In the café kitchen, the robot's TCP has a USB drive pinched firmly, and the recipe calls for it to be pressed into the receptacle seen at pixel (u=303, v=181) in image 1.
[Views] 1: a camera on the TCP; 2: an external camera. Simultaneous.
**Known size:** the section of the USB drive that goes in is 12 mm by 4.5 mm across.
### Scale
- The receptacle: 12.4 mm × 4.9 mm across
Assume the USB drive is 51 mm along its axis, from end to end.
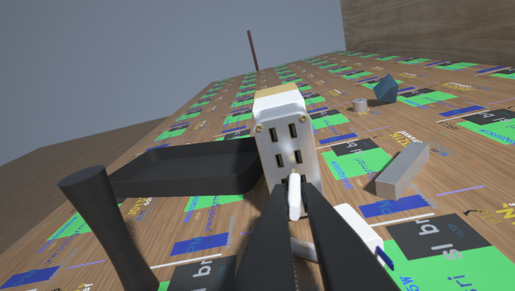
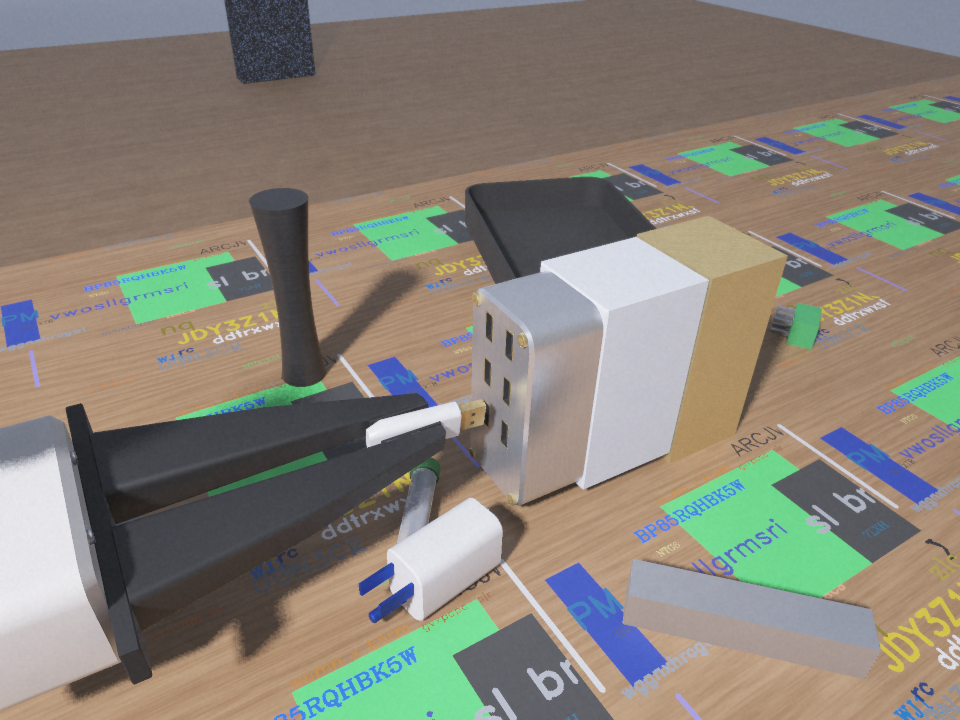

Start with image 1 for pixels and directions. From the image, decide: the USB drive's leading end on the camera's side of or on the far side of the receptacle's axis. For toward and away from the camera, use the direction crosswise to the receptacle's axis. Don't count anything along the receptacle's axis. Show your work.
Image 1: tip at (295, 175), receptacle at (303, 181)
Image 2: tip at (482, 411), receptacle at (504, 433)
Let g be the gap along the axis, d the offset away from image 1's camera, and s the offset to the right in image 1
s ≈ -5.4 mm
In image 1 it looks -6.2 mm out along the axis: 0.5 g + 0.87 d + 0.02 s = -6.2
In image 2 it looks 5.3 mm out along the axis: 0.91 g + 0.3 d - 0.3 s = 5.3
Solving: g = 7.8 mm, d = -11.5 mm
=> Camera's side
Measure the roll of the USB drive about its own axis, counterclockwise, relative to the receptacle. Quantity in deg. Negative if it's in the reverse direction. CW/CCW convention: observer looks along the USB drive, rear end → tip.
-9
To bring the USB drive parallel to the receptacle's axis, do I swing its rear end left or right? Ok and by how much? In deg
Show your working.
Tip at (295, 175)
50 mm back along its center line: (294, 212)
If it were straight, that would be at (302, 211)
The difference has a component of 8.6 px left
At about 1.57 px/mm, that's 8.6 / 1.57 = 5.5 mm
Its rear end leans asin(5.5 / 50) = 6° that way, so its tip points right
=> Right, 6°
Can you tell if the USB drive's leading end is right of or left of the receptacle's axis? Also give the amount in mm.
Left, 5.4 mm
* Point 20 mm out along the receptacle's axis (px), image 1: (306, 193)
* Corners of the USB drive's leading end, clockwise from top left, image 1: (292, 168), (297, 168), (298, 181), (292, 181)
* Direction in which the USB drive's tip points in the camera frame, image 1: [0.14, -0.38, 0.91]
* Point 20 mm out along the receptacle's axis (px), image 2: (464, 448)
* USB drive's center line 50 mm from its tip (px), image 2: (370, 440)
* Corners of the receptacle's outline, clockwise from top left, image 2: (502, 419), (508, 426), (506, 447), (500, 441)
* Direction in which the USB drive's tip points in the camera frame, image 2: [0.92, -0.21, 0.34]
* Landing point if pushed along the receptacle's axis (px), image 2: (498, 406)
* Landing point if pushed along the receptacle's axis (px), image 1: (294, 170)
